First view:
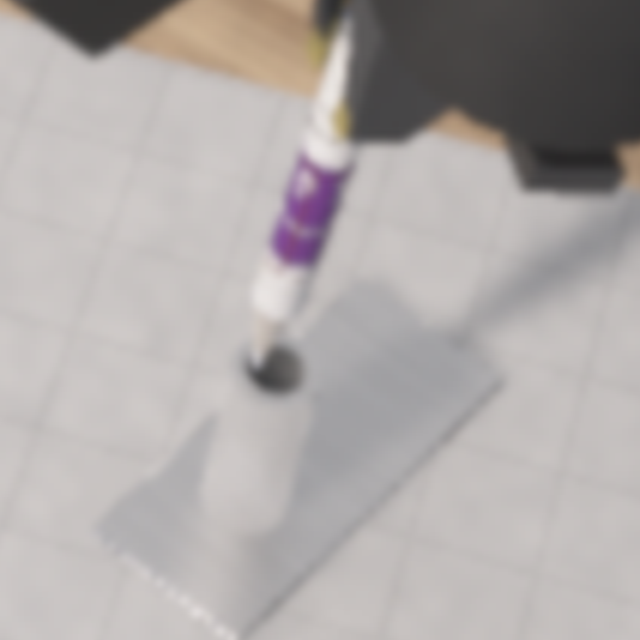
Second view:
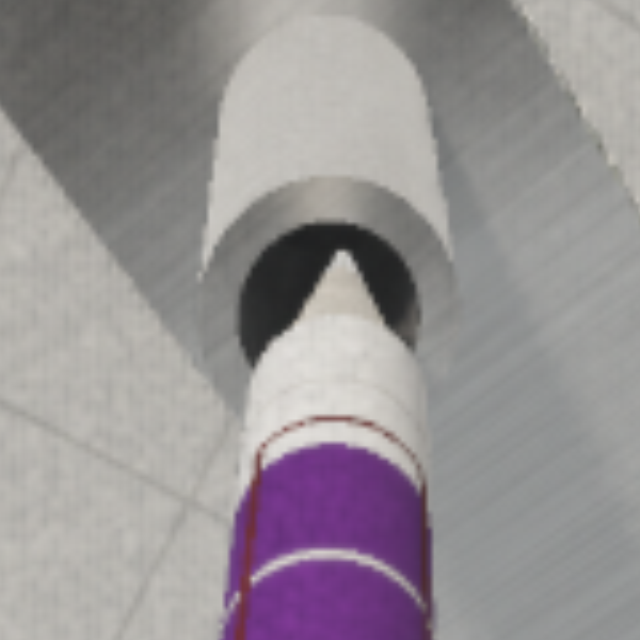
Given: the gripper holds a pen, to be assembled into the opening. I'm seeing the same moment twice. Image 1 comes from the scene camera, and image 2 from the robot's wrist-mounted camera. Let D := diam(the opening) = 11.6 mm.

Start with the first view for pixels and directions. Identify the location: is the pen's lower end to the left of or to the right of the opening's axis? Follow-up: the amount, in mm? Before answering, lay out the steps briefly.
Leading end at (255, 365), opening at (275, 370)
Gap along the axis ≈ 1.2 mm
Pushed straight in, it lands at (254, 369)
Its miss has a component of 21.4 px left
Scale that way ≈ 5.46 px/mm
Offset = 21.4 / 5.46 = 3.9 mm
Final answer: left, 3.9 mm

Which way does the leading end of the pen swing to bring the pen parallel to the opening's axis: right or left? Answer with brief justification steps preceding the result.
Leading end at (255, 365)
50 mm back along its center line: (313, 198)
If it were straight, that would be at (295, 194)
The difference has a component of 18.5 px right
At about 5.83 px/mm, that's 18.5 / 5.83 = 3.2 mm
Its rear end leans asin(3.2 / 50) = 4° that way, so its leading end points left
Final answer: right

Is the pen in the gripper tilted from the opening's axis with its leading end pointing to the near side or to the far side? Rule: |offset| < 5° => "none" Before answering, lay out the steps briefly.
If it were straight, the pen would be seen about 37° from end-on
It's seen about 37° from end-on
Its rear end leans 37 - 37 = 0°
Final answer: none

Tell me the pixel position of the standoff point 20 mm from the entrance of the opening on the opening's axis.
(292, 304)

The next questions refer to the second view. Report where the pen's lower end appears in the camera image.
(343, 259)

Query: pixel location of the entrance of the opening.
(328, 320)

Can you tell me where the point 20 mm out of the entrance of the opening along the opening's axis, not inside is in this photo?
(331, 443)

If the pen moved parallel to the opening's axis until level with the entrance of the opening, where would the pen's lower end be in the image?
(343, 253)

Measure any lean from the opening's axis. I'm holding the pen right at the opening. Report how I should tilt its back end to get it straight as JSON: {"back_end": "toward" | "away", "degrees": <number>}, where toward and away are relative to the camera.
{"back_end": "toward", "degrees": 3}

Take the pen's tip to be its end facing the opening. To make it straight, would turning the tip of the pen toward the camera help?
No
